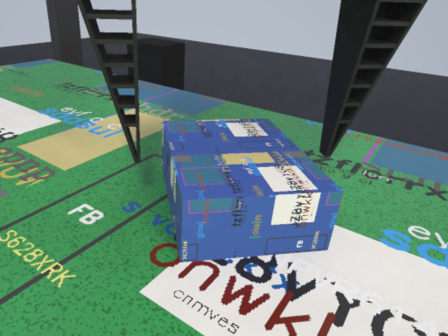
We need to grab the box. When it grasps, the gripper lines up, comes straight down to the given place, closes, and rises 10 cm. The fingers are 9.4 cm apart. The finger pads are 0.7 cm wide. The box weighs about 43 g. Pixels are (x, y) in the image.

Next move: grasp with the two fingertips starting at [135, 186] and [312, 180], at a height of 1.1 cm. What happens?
It's held firmly, and lifts cleanly.
